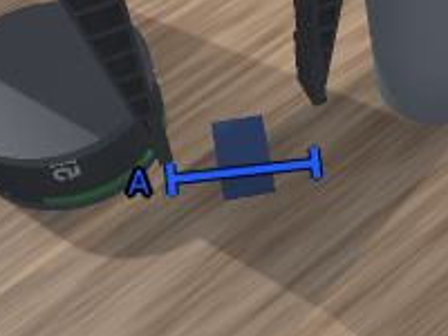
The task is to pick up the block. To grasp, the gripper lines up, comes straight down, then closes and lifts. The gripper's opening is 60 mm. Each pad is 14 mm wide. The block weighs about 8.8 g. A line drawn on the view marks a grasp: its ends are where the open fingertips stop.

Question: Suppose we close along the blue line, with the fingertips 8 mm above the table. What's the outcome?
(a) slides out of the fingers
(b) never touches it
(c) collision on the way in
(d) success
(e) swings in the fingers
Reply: d
